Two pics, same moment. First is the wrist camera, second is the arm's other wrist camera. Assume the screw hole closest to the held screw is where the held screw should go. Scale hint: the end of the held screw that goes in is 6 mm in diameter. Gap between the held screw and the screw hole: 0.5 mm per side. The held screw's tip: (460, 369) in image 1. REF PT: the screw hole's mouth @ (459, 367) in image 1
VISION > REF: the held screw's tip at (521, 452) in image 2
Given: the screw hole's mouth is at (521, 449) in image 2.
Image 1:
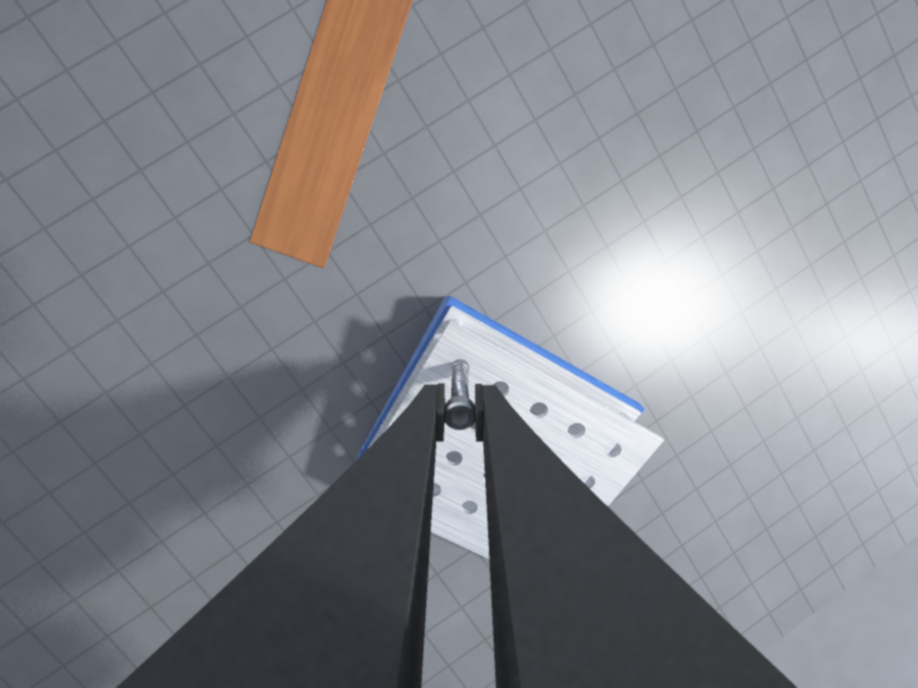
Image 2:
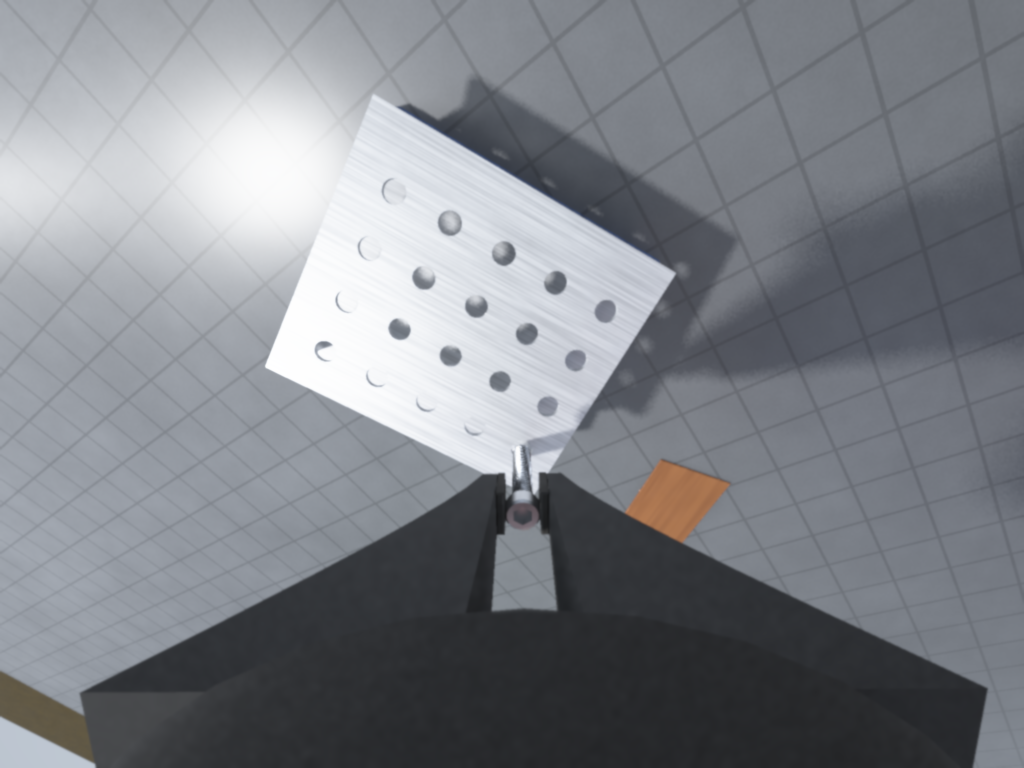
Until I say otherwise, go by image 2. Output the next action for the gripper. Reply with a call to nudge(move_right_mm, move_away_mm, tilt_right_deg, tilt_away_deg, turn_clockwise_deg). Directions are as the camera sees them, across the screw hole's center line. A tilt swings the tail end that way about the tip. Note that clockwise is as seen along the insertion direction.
nudge(0.1, -0.1, 0, 0, 0)
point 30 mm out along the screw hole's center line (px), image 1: (459, 405)
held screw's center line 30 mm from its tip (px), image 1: (459, 407)
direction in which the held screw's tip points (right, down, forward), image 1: [0.00, -0.32, 0.95]
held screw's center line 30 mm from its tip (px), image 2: (522, 502)
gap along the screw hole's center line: 1.6 mm
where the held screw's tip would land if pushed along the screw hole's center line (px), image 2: (521, 450)
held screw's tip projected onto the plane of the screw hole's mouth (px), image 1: (460, 367)
